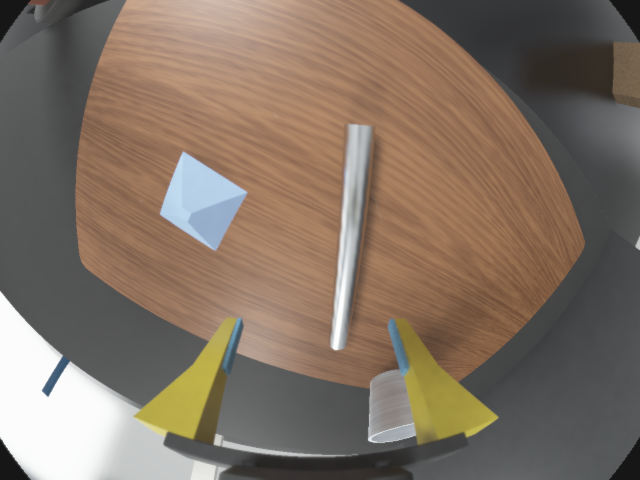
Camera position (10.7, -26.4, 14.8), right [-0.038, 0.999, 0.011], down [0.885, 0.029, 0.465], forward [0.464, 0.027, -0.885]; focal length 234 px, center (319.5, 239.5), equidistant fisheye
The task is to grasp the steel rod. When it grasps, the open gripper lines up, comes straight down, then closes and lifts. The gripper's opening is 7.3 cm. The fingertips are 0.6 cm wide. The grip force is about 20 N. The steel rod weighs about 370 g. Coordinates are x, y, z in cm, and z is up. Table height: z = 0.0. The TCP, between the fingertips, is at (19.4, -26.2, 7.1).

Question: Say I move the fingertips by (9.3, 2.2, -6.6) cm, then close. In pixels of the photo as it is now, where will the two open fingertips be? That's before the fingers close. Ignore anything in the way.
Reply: (298, 337) and (373, 336)

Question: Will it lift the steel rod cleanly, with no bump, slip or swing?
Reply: No
